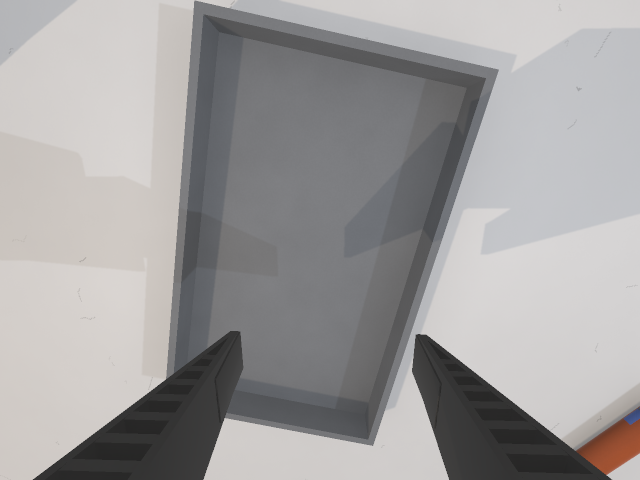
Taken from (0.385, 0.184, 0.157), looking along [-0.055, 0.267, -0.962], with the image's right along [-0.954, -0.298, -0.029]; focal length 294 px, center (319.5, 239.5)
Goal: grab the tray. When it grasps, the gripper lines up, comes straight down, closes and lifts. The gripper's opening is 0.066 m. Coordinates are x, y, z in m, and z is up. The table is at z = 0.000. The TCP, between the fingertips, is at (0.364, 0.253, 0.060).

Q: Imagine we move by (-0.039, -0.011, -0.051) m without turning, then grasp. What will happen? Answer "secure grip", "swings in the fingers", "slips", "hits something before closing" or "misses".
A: secure grip
